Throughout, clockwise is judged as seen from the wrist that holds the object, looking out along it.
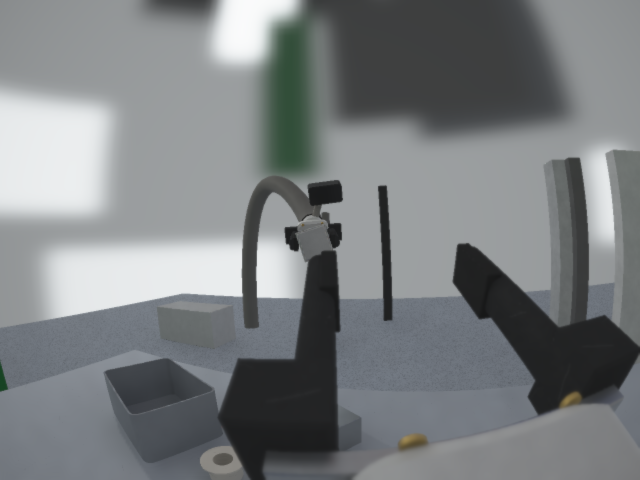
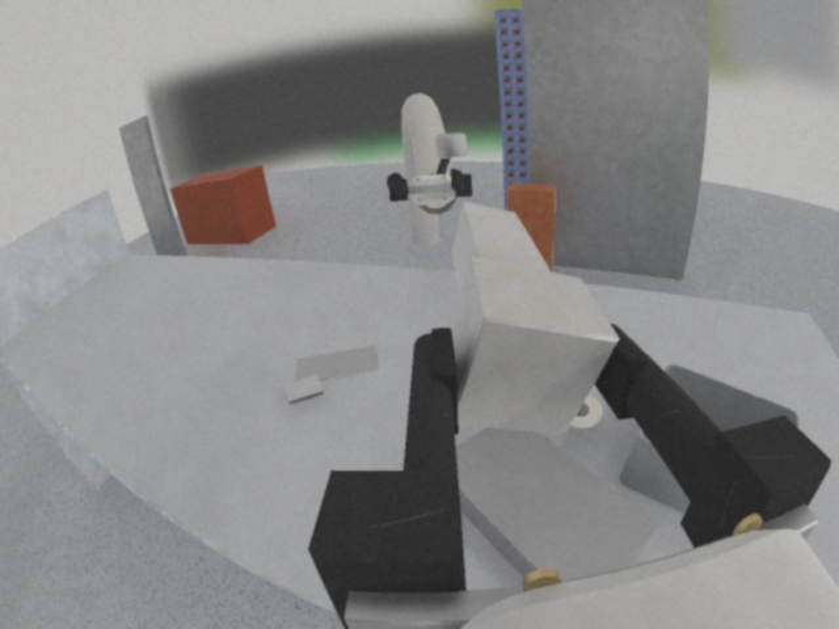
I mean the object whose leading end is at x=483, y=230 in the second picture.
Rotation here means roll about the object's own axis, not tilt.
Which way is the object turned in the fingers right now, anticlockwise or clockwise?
Clockwise
